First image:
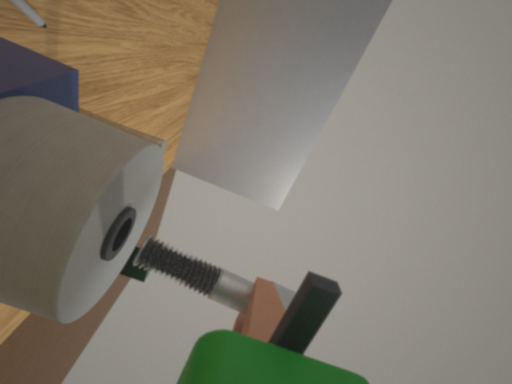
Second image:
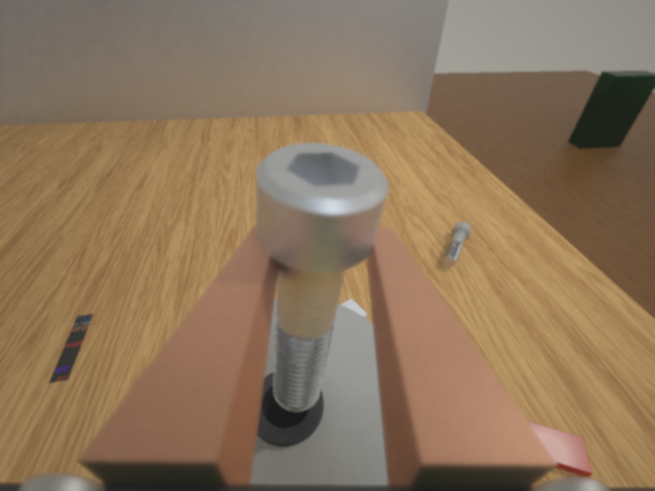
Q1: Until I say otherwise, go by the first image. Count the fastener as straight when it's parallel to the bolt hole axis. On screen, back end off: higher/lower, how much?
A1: Lower, 4°
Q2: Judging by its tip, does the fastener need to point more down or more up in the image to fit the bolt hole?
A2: down
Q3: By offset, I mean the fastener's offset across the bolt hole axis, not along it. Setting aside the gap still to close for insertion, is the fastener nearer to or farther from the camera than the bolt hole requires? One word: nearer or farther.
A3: farther
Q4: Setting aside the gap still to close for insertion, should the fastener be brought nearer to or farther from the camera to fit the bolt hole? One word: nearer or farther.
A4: nearer
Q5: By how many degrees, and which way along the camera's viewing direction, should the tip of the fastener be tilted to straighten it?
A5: 4° away from the camera
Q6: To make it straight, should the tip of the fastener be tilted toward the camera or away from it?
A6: The tip should be tilted 4° away from the camera.
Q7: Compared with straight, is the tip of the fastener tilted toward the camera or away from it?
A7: The tip is tilted 4° toward the camera.
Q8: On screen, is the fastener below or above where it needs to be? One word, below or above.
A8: below
